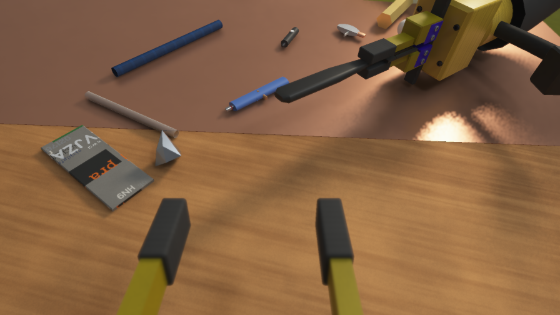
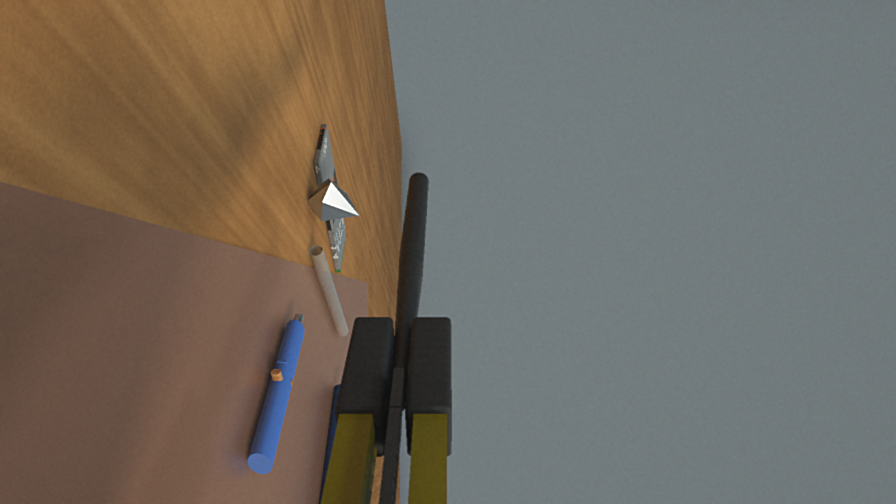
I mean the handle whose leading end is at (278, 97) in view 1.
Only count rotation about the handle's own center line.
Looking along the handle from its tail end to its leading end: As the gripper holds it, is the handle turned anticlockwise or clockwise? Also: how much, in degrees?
Clockwise, 4°

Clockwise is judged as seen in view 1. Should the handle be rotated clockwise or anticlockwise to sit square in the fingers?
Clockwise

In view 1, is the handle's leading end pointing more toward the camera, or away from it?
Toward
